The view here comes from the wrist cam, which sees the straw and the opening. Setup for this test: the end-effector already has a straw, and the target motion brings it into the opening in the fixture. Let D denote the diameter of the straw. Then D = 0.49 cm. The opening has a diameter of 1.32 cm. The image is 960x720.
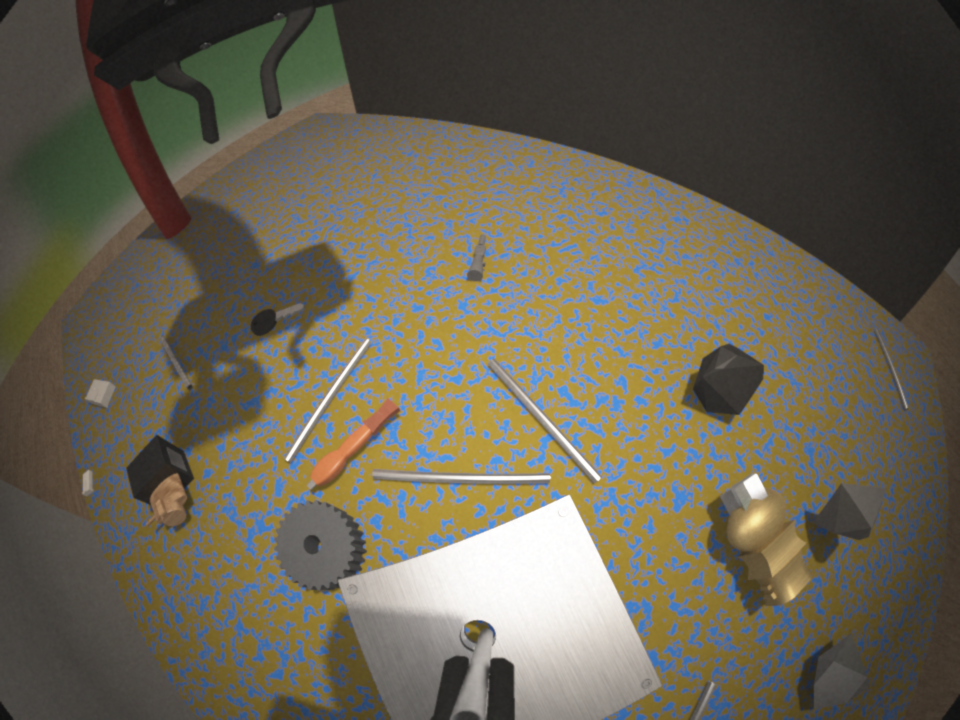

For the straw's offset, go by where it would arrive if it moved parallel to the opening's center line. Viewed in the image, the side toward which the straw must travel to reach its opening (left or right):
Left
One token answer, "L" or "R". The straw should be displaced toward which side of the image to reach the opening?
L
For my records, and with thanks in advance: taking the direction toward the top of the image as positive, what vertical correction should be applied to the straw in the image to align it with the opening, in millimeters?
-1 mm
